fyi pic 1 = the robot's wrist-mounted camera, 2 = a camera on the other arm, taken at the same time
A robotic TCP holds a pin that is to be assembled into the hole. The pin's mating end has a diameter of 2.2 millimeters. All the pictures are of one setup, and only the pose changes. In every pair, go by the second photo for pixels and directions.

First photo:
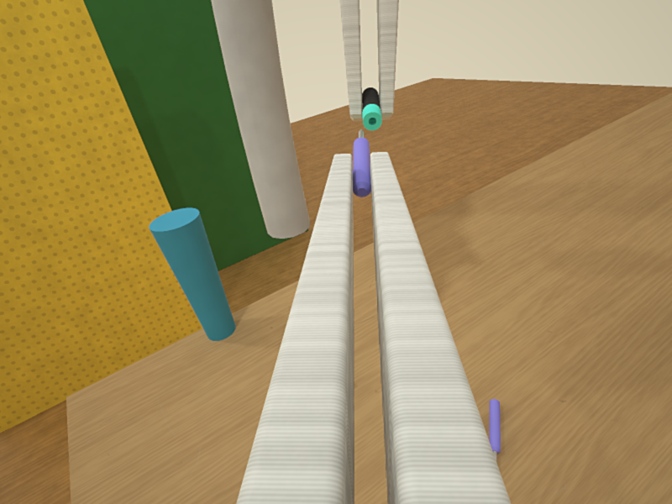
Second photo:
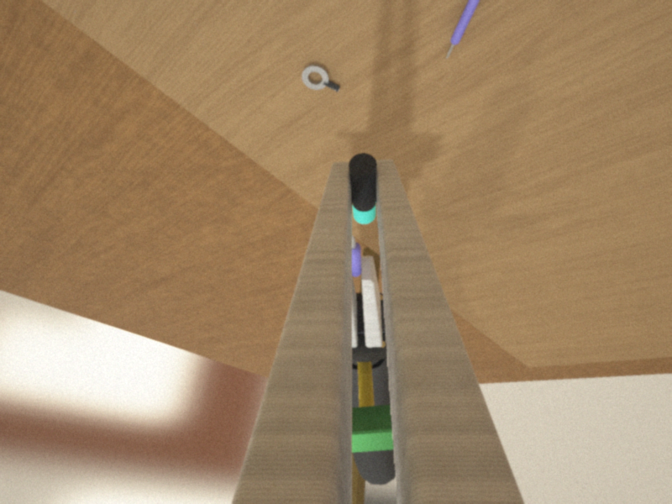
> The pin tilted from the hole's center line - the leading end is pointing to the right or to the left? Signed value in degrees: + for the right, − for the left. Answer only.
0
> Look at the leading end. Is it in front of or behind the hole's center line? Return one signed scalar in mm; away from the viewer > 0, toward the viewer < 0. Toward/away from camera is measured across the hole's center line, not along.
-2.5
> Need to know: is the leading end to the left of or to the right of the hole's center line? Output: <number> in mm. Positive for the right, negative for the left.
-5.8
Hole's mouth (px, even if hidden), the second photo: (364, 213)
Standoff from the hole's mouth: 15.1 mm

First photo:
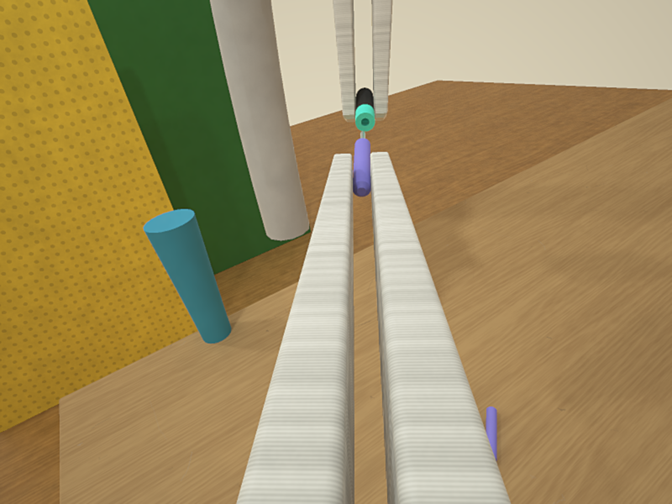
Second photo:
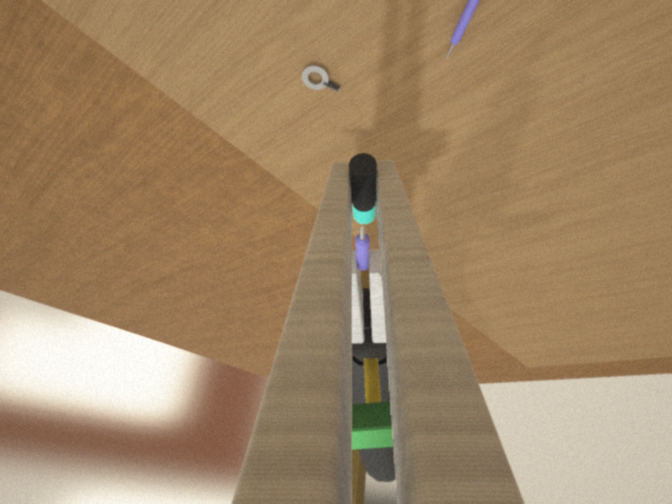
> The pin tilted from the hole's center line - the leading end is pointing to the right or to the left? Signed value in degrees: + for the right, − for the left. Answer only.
1
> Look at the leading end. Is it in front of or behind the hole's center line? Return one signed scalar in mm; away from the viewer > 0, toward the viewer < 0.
-0.3
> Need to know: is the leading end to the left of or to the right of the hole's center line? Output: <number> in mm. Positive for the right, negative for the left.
-1.1
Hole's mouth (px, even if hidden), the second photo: (364, 213)
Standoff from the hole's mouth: 10.4 mm

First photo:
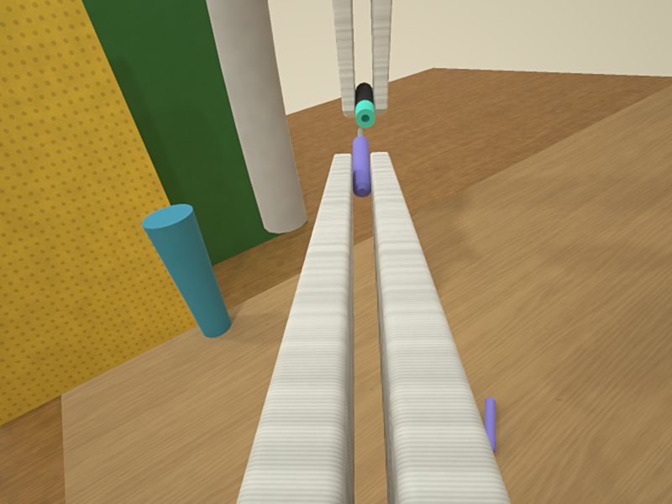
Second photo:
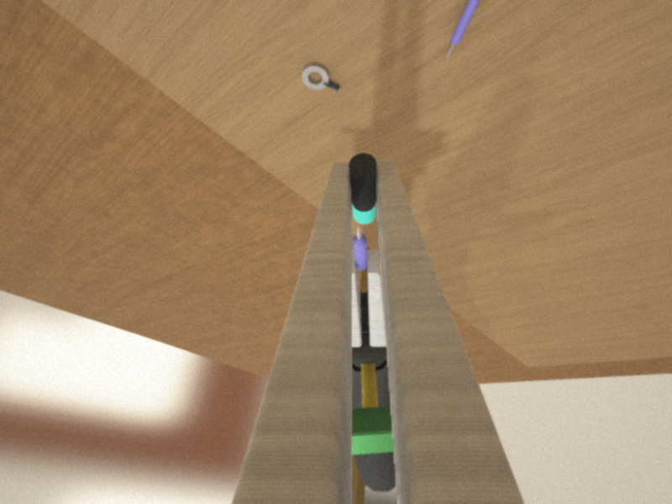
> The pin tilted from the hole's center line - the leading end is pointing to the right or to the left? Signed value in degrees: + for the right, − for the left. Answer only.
0
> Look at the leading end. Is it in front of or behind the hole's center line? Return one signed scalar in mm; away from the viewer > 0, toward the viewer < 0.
-0.5
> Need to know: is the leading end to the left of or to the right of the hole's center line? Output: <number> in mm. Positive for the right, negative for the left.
-2.7
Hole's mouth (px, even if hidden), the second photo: (364, 213)
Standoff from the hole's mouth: 10.7 mm

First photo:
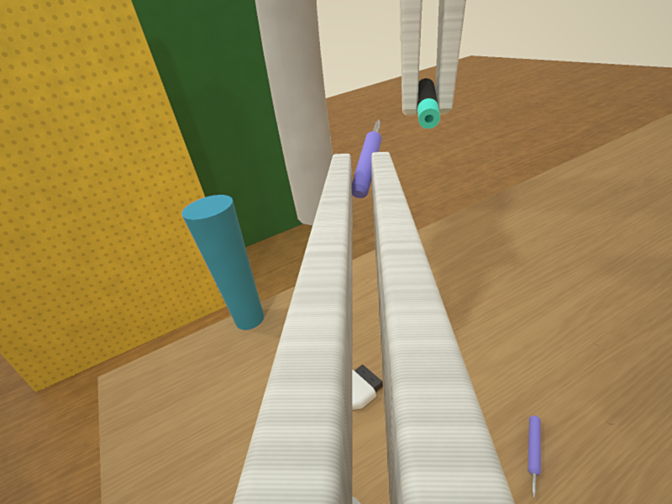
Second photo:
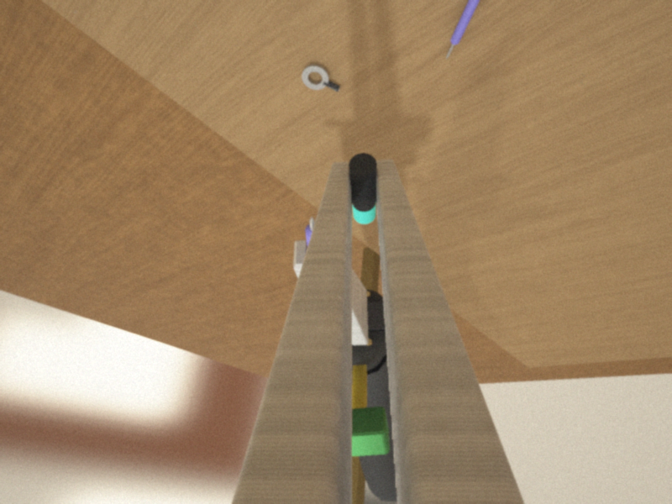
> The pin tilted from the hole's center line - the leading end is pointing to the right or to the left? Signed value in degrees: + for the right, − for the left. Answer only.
6
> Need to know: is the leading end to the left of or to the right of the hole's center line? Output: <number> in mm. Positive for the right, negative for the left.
-21.8
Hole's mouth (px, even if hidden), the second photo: (364, 213)
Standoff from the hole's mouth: 0.7 mm

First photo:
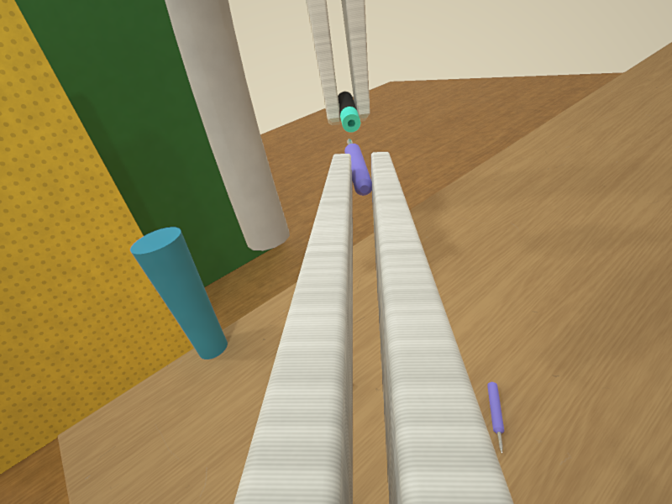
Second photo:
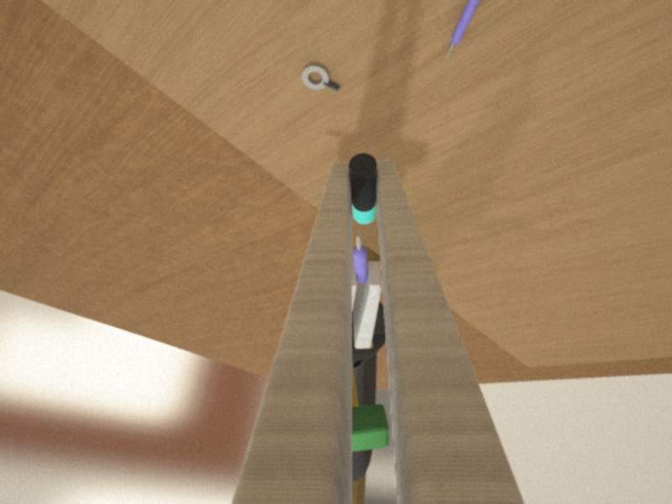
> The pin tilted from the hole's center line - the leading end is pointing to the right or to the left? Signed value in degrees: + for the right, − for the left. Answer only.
-1
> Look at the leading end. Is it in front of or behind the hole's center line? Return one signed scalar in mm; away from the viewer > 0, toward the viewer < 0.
-0.9
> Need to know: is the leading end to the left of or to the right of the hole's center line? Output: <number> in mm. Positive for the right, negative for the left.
-3.3
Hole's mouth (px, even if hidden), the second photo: (364, 213)
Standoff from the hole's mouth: 19.8 mm

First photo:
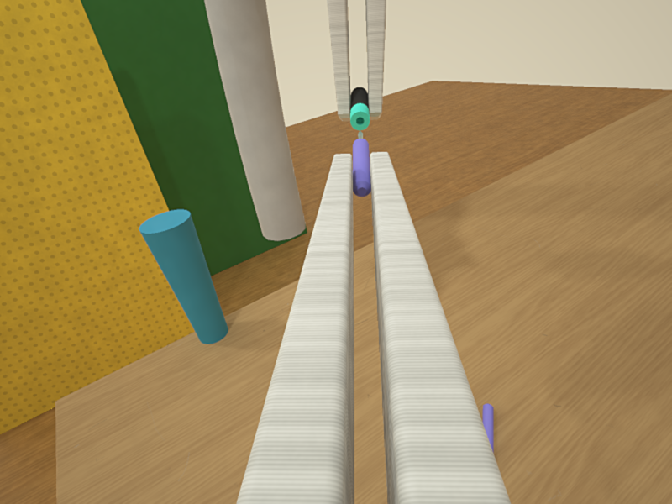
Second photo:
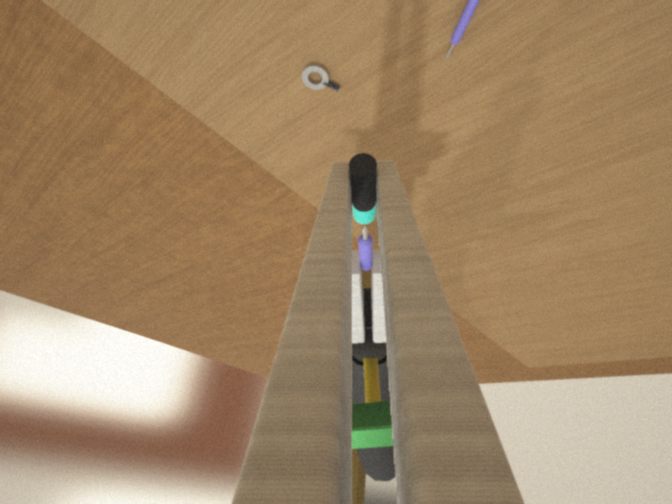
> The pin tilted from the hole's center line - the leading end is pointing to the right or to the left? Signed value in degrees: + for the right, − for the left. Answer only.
0
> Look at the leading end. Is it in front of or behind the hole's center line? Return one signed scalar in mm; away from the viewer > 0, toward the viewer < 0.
0.0
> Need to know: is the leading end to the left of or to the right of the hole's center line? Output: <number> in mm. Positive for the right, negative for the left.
0.0
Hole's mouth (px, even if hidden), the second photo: (364, 213)
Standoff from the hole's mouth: 11.6 mm
